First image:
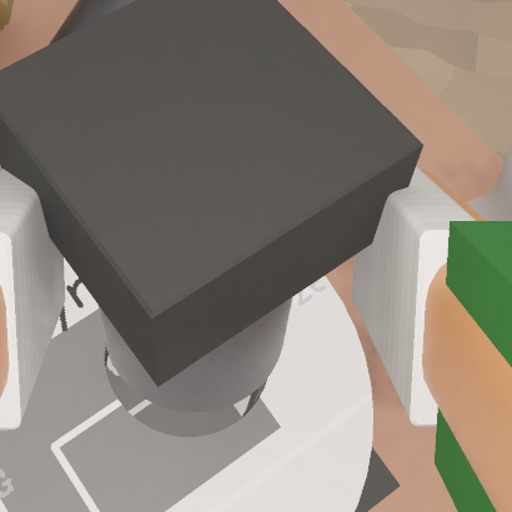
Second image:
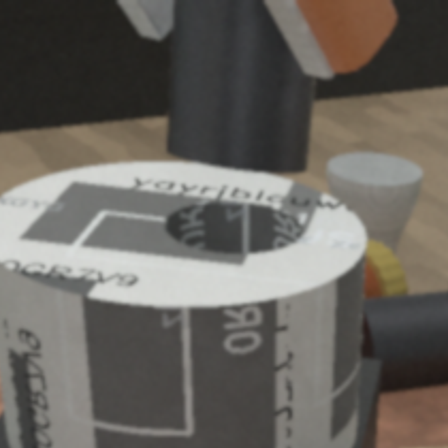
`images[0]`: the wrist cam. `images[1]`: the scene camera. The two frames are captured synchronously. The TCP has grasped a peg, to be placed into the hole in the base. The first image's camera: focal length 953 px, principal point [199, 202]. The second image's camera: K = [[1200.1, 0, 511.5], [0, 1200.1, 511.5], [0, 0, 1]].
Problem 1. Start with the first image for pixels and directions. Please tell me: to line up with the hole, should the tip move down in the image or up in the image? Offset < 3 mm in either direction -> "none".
none
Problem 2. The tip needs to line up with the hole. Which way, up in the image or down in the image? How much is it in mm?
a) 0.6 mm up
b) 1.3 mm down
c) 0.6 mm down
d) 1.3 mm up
b
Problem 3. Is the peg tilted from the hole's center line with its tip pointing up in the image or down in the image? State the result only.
down
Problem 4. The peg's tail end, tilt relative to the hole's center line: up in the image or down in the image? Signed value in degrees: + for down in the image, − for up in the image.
-11
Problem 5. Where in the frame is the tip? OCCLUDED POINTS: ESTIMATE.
[194, 325]
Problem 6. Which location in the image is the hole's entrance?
[188, 351]
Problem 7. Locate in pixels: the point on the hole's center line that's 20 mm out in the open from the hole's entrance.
[197, 326]
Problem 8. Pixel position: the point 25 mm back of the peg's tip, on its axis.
[194, 257]
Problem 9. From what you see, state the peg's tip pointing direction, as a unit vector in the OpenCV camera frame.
[0.00, 0.52, 0.85]
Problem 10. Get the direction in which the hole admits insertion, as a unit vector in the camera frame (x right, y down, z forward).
[-0.09, 0.35, 0.93]
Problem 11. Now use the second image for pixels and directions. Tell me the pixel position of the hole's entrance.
[234, 226]
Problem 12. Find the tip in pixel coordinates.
[237, 159]
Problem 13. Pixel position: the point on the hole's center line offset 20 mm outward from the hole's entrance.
[233, 141]
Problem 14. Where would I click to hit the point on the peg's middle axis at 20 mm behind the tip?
[244, 66]
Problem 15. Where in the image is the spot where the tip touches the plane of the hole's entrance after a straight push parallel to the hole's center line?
[238, 225]
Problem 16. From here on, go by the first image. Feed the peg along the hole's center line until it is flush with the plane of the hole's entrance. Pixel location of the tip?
[187, 344]
